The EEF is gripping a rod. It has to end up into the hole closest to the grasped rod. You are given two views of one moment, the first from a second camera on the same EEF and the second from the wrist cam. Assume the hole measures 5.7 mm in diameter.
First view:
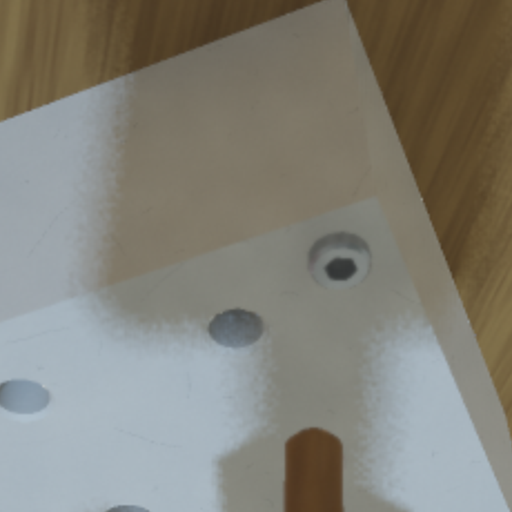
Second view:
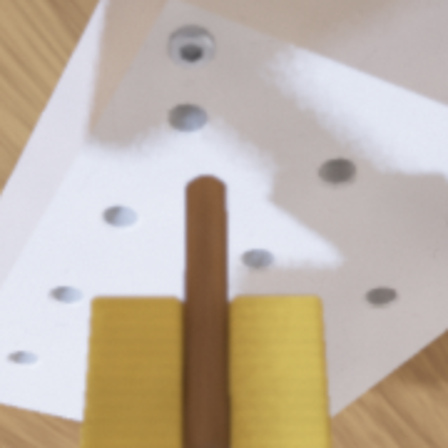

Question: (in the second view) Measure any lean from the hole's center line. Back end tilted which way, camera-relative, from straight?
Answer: Away from the camera.
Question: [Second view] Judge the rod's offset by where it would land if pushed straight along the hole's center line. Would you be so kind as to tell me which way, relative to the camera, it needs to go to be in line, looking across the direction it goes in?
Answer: Away from the camera
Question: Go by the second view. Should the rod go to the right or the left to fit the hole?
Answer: It should go to the left.
